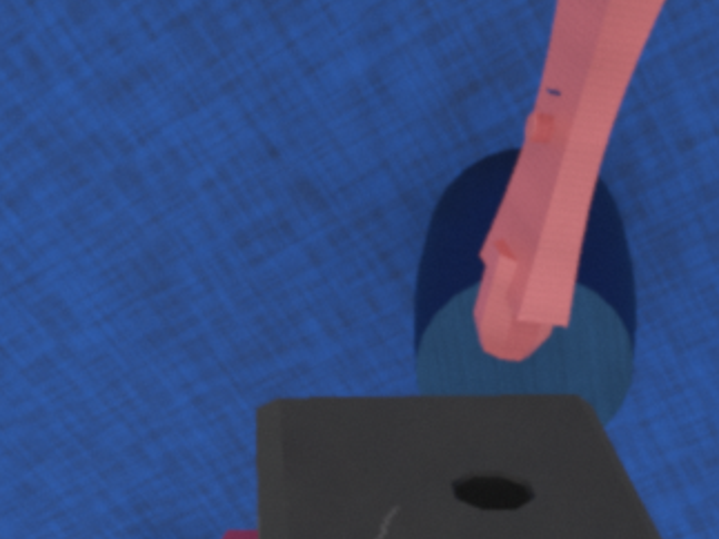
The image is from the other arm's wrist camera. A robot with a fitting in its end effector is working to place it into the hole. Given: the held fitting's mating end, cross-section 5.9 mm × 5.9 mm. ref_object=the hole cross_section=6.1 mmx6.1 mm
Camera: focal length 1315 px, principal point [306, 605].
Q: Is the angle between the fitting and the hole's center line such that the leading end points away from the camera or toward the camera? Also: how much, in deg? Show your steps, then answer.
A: If it were straight, the fitting would be seen about 68° from end-on
It's seen about 67° from end-on
Its rear end leans 68 - 67 = 1° toward the camera, so its leading end points away from the camera
Answer: away, 1°

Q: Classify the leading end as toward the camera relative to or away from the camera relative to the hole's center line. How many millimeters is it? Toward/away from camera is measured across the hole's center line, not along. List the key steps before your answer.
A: Leading end at [504, 349], hole at [492, 490]
Gap along the axis ≈ 11.9 mm
Pushed straight in, it lands at [491, 477]
Its miss has a component of 12.2 px away from the camera
Scale that way ≈ 5.48 px/mm
Offset = 12.2 / 5.48 = 2.2 mm
Answer: away, 2.2 mm

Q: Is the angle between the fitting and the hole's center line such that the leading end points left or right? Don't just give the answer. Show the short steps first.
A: Leading end at [504, 349]
20 mm back along its center line: [576, 99]
If it were straight, that would be at [529, 92]
The difference has a component of 47.9 px right
At about 13.86 px/mm, that's 47.9 / 13.86 = 3.5 mm
Its rear end leans asin(3.5 / 20) = 10° that way, so its leading end points left
Answer: left

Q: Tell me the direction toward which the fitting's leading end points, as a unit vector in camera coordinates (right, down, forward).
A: [-0.18, 0.79, 0.58]

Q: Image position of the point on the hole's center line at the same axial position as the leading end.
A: [505, 359]
